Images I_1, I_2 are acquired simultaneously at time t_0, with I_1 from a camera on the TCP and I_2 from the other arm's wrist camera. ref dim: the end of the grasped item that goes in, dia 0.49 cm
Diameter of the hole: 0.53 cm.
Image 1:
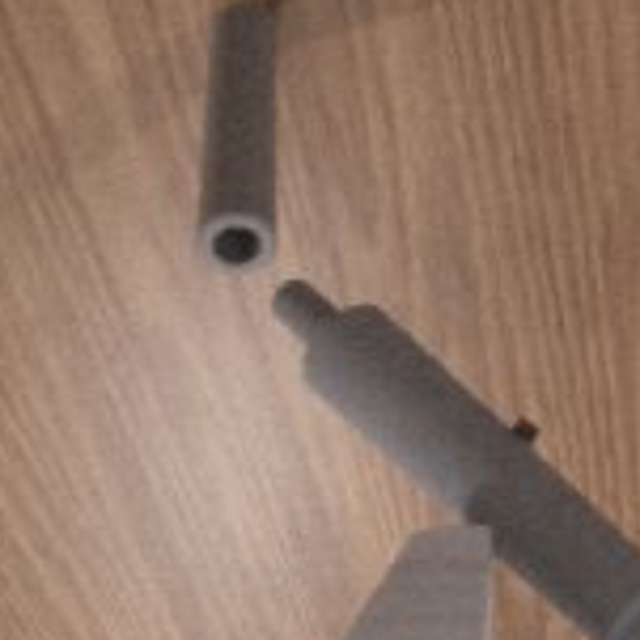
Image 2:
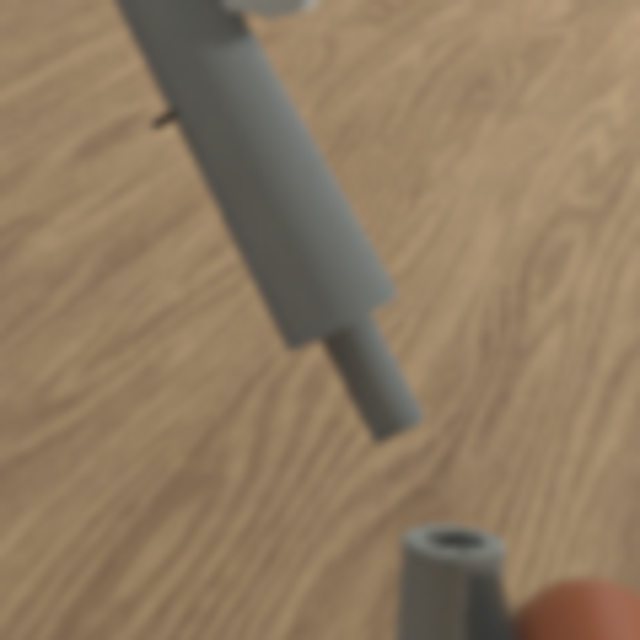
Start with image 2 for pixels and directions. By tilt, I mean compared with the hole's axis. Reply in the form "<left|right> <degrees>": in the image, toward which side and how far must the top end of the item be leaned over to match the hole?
right 32

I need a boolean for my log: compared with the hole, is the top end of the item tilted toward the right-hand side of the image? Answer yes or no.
no

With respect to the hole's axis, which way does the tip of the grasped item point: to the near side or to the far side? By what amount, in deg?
7 degrees to the near side

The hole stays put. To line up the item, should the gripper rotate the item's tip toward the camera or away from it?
Rotate the tip 7° away from the camera.

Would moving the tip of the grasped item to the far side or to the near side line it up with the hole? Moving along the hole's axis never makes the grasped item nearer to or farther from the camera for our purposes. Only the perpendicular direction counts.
Near side
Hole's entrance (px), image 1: [236, 246]
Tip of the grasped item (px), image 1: [289, 298]
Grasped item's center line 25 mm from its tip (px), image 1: [436, 431]
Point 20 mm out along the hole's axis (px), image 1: [234, 378]
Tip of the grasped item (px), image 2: [400, 431]
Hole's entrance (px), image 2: [454, 539]
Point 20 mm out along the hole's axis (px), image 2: [473, 308]
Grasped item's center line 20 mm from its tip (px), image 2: [289, 220]
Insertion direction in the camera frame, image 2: [-0.06, 0.97, 0.22]
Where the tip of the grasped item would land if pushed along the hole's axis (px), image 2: [392, 527]
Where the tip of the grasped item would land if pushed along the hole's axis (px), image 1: [289, 245]

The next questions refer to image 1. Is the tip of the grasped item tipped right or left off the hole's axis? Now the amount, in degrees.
32 degrees left

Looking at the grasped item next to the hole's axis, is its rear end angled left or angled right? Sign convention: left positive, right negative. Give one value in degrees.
-32
